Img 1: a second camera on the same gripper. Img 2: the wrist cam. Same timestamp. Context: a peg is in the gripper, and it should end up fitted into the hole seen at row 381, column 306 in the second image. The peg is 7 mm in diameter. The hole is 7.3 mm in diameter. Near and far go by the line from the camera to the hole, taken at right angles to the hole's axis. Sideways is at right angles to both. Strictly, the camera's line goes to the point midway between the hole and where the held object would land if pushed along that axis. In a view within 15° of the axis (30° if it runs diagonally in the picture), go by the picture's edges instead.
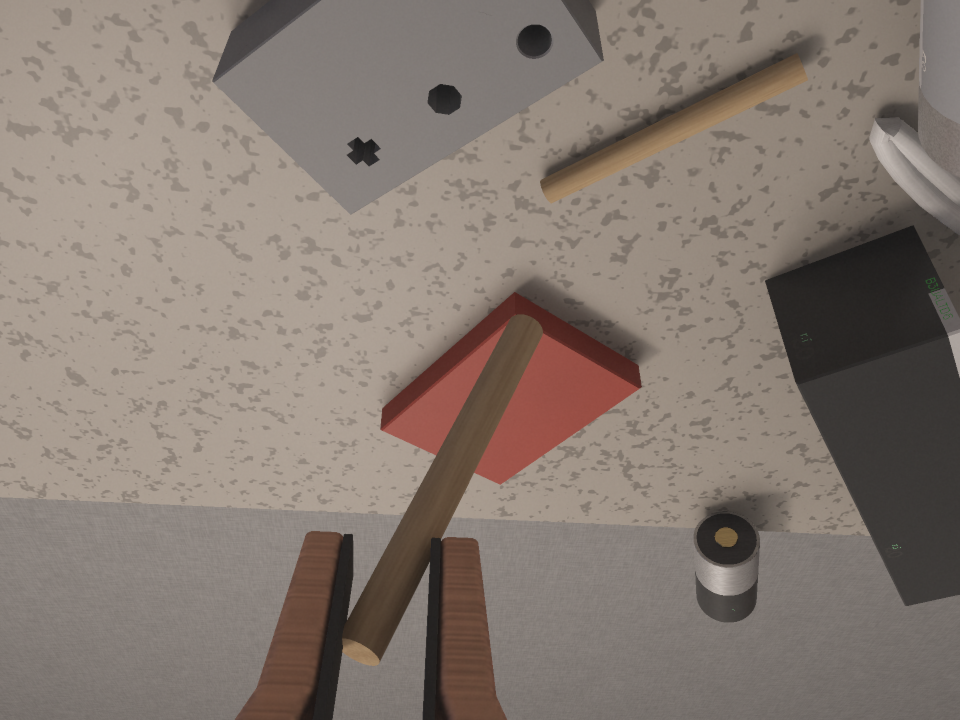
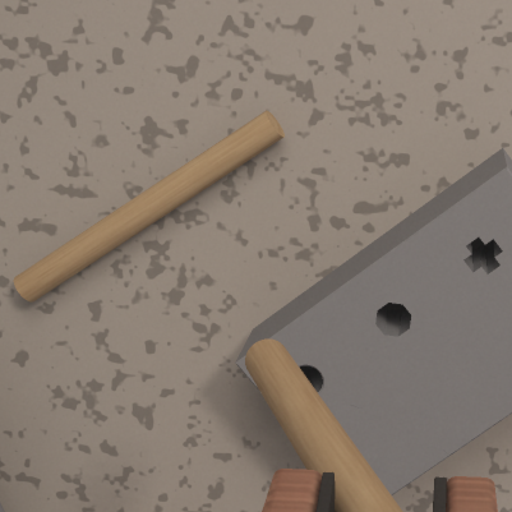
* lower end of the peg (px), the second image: x=266, y=359
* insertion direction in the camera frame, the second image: [-0.03, -0.27, 0.96]
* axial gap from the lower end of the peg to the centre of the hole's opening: 58.0 mm
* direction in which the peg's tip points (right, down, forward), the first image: [0.38, -0.69, 0.62]
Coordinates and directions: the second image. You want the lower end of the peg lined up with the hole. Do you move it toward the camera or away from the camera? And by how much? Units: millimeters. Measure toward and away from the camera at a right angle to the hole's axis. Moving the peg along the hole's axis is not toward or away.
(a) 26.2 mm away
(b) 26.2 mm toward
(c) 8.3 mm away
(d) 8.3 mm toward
a
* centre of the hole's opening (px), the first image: x=534, y=41
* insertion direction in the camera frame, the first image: [0.01, -0.75, 0.66]
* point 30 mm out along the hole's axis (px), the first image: x=540, y=121
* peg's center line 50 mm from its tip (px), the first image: x=416, y=538
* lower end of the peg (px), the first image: x=525, y=328
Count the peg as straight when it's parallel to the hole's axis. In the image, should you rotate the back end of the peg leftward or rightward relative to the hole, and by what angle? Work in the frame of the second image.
Leftward, 20°
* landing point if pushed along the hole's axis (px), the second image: x=310, y=261
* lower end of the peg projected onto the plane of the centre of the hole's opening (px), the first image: x=518, y=150
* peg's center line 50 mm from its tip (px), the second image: x=355, y=495
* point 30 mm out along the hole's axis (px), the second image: x=286, y=440
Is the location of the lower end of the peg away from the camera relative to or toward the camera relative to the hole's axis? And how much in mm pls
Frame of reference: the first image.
away, 27.0 mm
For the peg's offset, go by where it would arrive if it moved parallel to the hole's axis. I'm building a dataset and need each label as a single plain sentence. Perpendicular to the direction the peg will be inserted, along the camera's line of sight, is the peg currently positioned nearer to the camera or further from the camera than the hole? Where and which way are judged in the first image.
It is positioned further from the camera.
